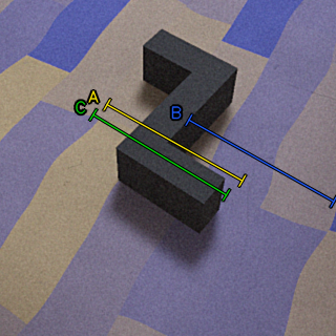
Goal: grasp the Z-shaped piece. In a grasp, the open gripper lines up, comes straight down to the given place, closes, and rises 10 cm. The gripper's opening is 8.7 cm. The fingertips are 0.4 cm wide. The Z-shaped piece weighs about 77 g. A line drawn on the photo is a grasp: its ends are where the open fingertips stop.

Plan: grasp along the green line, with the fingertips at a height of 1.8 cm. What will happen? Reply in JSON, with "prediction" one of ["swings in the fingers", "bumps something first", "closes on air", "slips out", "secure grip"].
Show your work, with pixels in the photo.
Open fingertips: (93, 114) and (226, 195)
Way in: clear.
The fingers overlap it by 1.1 cm from their tips.
Width at the pads: 5.4 cm
Once gripped, the pads press on it head-on.
Weight: about 77 g
Center of mass: (179, 123), 3.3 cm horizontally from the middle of where it's gripped
The pads can hold that.
Answer: {"prediction": "secure grip"}
